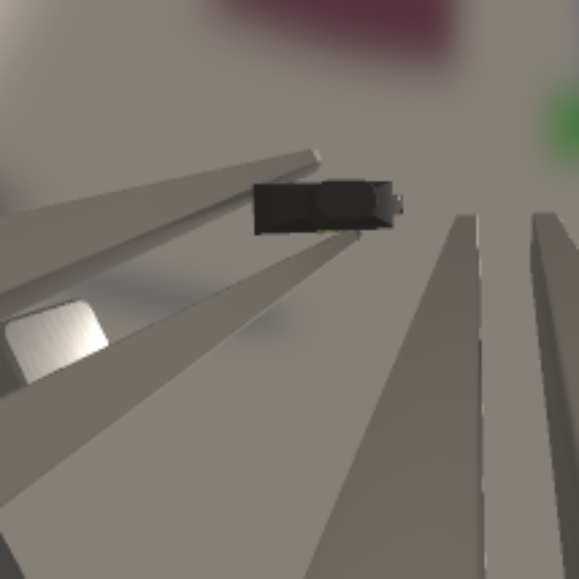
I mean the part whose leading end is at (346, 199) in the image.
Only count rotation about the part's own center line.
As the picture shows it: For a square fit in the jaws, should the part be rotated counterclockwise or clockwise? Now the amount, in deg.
counterclockwise, 24°
